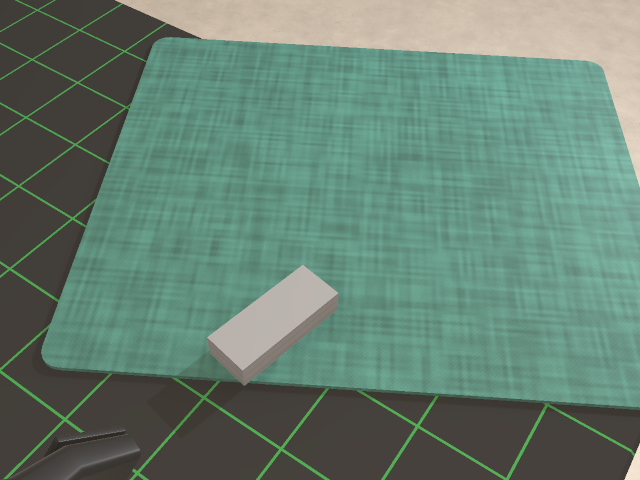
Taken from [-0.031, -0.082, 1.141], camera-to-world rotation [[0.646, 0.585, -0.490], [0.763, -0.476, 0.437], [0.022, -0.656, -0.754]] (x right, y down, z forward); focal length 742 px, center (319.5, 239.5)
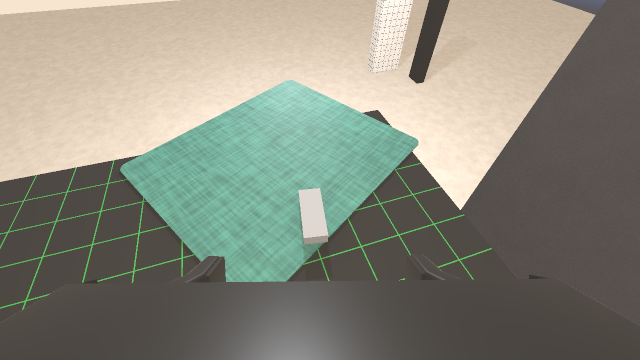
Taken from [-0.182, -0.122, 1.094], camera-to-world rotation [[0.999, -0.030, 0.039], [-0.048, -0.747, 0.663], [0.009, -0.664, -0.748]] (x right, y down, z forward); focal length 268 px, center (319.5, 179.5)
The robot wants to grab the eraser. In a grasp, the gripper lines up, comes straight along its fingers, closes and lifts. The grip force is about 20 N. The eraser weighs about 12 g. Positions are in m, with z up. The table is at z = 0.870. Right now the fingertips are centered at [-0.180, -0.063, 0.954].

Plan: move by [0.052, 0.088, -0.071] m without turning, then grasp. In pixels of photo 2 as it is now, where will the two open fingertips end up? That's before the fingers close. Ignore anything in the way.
[316, 210] and [416, 209]

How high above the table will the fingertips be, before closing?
0.013 m

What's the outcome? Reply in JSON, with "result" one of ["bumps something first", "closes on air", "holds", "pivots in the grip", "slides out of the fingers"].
{"result": "bumps something first"}
